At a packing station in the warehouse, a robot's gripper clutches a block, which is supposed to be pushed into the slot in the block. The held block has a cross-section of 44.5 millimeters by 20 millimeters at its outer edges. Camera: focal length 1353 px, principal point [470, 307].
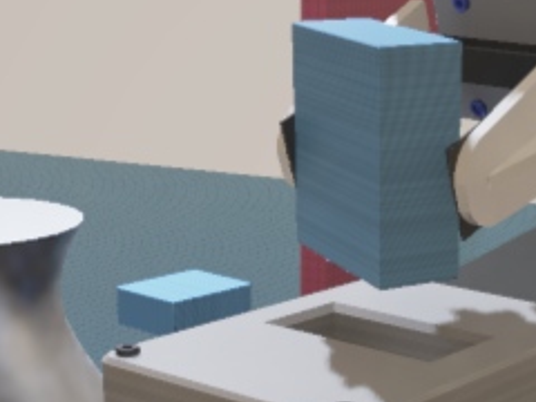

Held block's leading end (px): [374, 259]
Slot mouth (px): [378, 329]
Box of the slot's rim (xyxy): [274, 304, 484, 358]
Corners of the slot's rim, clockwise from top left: [274, 322], [334, 304], [484, 337], [428, 358]
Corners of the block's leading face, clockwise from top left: [296, 242], [369, 232], [458, 278], [380, 291]
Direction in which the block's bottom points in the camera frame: [-0.02, 0.95, 0.32]
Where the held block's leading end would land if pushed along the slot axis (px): [373, 335]
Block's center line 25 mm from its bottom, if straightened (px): [375, 154]
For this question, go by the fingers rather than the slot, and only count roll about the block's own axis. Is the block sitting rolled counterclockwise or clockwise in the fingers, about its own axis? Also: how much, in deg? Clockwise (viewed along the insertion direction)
24 degrees clockwise
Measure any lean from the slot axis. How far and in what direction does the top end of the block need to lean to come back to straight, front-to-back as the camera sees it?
4° away from the camera
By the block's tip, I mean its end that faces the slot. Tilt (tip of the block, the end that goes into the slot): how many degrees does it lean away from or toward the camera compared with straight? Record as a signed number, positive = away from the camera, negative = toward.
4°
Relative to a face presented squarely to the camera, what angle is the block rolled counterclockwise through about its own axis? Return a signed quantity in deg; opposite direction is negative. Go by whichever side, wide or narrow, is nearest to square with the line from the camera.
27
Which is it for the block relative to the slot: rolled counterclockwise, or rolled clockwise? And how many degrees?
24 degrees clockwise
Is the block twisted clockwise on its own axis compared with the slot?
Yes
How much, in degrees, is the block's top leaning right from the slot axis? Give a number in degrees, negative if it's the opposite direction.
-1
